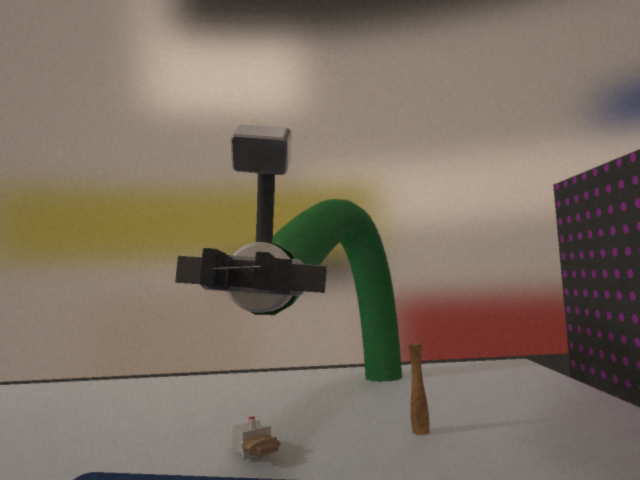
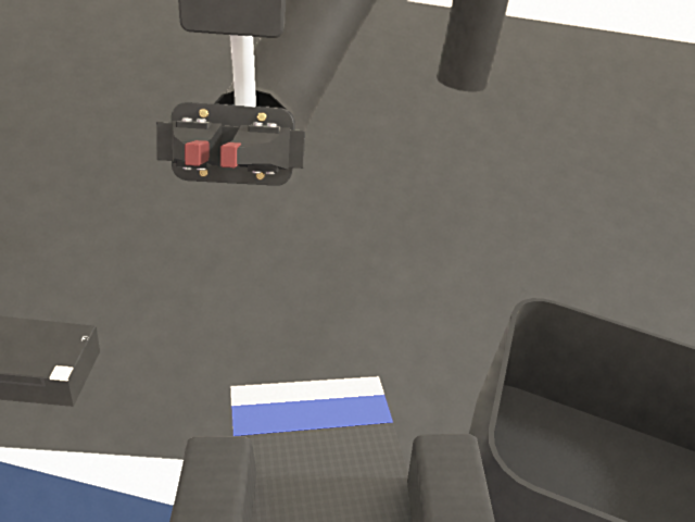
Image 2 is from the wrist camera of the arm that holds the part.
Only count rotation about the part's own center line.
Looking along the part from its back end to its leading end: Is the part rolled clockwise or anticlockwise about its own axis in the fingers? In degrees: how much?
7° clockwise
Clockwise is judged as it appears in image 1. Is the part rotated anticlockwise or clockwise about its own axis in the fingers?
Anticlockwise
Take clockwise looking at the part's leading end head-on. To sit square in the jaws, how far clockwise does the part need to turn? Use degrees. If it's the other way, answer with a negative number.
+7
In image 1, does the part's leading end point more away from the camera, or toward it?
Toward
